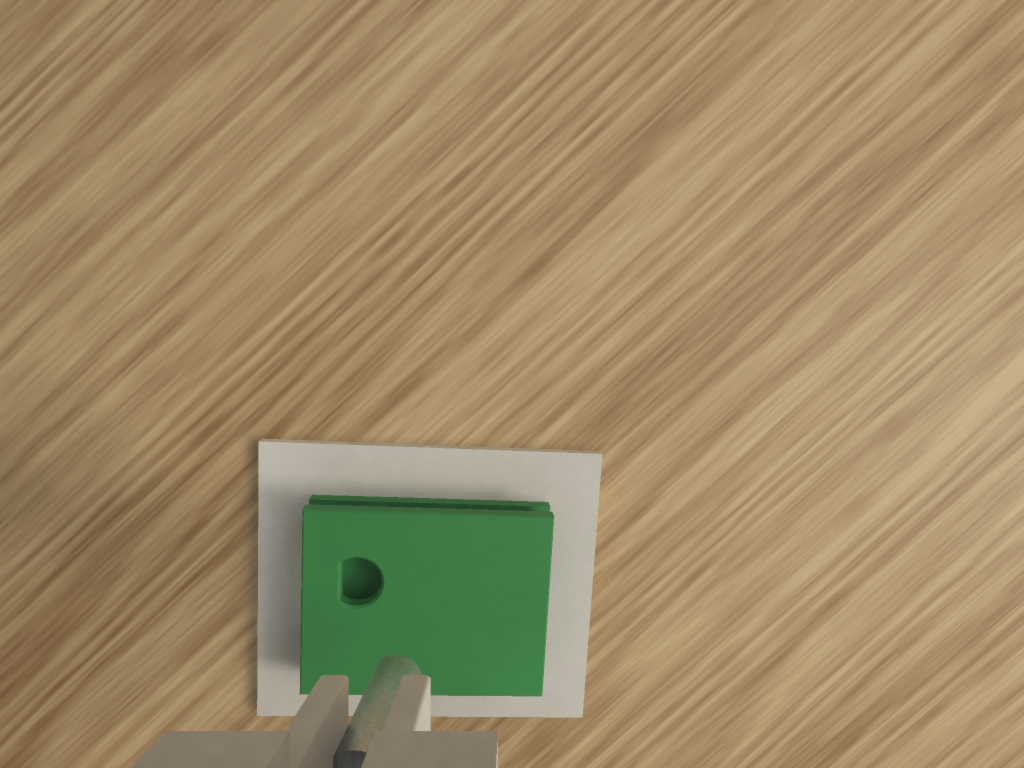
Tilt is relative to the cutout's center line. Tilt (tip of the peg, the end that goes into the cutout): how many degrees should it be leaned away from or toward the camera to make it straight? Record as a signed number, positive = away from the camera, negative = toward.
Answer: -7°
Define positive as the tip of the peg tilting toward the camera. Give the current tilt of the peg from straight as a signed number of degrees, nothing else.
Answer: -7
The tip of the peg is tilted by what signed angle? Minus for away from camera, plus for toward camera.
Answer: -7°
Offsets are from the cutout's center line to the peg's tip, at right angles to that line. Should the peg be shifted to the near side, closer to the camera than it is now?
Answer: Yes
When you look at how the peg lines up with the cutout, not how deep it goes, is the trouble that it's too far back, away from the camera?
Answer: Yes
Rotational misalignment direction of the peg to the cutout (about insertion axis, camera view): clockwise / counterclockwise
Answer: counterclockwise
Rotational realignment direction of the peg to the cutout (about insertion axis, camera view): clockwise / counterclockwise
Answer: clockwise
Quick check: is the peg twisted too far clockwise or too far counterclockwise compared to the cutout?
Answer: counterclockwise
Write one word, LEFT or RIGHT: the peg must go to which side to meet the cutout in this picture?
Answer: LEFT
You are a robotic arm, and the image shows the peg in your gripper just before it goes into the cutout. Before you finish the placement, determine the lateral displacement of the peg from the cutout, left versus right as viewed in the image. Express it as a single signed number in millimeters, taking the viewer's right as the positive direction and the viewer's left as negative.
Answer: +12.9 mm
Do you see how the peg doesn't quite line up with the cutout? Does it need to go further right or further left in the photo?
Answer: It needs to go further left.
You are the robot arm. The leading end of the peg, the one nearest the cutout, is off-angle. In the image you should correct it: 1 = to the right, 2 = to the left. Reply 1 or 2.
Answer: 2
